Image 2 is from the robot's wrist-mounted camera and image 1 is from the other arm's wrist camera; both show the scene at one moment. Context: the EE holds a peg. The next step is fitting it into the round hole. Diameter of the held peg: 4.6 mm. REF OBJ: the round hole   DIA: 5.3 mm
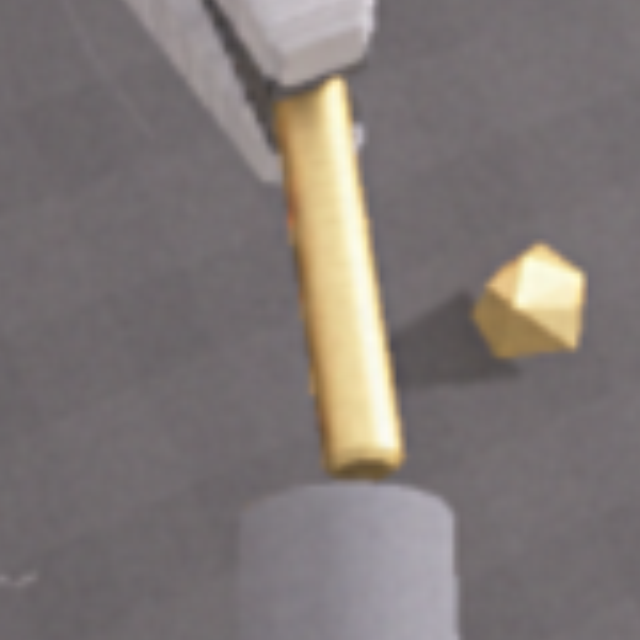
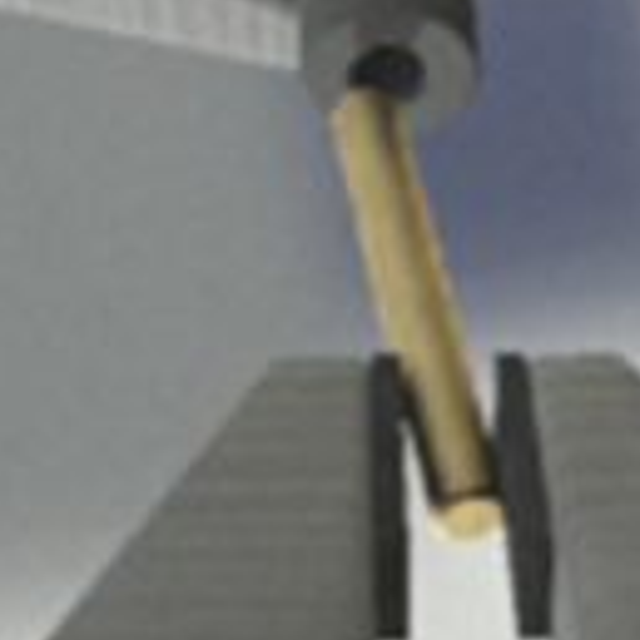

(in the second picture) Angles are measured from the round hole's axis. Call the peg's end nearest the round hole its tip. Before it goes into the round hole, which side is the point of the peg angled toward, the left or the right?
It's angled toward the left.

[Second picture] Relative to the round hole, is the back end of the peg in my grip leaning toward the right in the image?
Yes

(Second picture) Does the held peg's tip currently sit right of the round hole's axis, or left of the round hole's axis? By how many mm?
Left, 1.8 mm

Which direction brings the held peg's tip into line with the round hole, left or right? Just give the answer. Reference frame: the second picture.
Right

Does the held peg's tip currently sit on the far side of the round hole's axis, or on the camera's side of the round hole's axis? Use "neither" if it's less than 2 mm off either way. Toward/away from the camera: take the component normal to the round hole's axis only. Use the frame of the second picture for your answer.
neither

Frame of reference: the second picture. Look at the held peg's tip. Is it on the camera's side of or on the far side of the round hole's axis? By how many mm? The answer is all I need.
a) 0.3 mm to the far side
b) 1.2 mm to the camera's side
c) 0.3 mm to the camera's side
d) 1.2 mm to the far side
d

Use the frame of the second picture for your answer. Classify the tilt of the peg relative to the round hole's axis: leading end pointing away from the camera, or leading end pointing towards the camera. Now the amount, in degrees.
Away, 5°

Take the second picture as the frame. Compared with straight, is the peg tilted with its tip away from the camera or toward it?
It's tilted with its tip away from the camera.

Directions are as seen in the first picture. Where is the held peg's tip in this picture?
[364, 471]

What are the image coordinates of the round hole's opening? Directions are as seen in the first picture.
[343, 513]

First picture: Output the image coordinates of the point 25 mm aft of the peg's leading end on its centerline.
[311, 122]

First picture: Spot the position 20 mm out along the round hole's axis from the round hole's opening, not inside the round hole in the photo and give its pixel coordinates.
[333, 204]

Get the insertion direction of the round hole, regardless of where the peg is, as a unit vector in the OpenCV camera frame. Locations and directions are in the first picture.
[0.02, 0.96, -0.28]

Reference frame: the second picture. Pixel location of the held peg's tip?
[363, 109]

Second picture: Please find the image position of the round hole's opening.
[389, 75]

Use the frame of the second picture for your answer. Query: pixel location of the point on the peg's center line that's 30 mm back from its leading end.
[449, 433]

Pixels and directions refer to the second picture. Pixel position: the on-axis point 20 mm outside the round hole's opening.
[396, 299]

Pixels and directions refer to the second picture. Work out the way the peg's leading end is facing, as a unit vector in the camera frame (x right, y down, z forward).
[-0.18, -0.64, 0.75]

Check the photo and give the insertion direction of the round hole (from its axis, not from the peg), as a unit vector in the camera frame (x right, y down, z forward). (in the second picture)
[-0.02, -0.72, 0.69]

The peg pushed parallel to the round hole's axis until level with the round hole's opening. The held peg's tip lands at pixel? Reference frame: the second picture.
[363, 88]

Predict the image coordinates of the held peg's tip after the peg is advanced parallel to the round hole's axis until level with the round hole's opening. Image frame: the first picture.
[365, 504]

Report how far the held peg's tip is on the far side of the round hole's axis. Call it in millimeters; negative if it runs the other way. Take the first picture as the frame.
-1.7

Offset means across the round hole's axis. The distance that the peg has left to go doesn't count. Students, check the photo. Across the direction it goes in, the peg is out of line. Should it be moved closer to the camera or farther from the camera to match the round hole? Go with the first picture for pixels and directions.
Farther
